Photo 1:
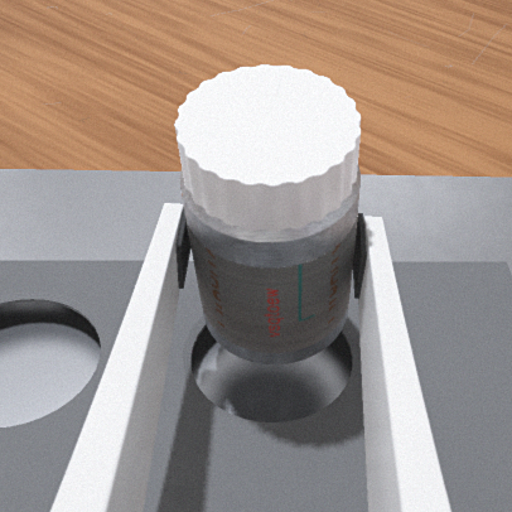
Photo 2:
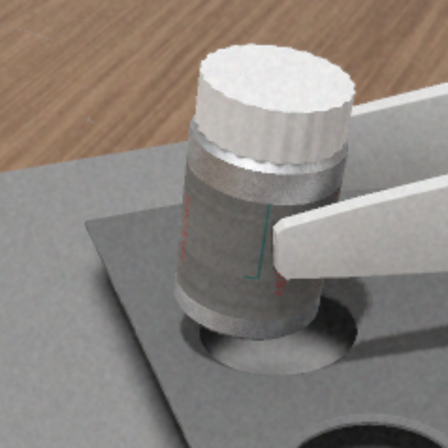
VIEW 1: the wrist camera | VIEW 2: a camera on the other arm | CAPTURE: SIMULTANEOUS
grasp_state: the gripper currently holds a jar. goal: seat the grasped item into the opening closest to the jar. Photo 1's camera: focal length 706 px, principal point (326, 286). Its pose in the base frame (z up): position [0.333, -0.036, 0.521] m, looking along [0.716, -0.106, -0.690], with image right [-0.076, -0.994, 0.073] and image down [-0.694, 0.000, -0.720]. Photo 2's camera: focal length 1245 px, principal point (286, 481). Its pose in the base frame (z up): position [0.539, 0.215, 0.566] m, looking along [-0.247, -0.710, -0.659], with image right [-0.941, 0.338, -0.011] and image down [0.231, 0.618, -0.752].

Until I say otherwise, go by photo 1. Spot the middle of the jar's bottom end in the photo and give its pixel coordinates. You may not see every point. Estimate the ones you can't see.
(276, 307)

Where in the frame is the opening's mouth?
(272, 353)

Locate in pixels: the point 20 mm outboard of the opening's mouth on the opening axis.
(274, 297)

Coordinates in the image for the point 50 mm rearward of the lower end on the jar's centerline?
(270, 160)

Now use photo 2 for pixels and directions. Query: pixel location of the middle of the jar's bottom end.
(245, 302)

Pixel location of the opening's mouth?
(278, 325)

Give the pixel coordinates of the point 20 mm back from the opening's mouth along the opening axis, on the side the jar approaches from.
(277, 258)

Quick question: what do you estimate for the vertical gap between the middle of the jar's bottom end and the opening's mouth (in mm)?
8 mm

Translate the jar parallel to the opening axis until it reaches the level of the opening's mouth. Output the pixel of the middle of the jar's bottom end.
(246, 329)

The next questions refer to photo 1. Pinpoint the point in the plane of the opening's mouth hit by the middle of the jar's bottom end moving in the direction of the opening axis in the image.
(275, 329)

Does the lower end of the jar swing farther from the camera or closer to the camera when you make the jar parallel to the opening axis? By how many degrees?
closer, 8 degrees

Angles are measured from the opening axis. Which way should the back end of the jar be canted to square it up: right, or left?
It should be canted right.

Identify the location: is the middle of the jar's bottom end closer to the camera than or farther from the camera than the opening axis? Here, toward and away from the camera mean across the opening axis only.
farther

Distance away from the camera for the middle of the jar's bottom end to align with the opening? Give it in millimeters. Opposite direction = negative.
-8

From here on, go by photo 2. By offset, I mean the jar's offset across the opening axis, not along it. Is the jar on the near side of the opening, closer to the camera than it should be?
Yes

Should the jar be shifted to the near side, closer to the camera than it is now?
No
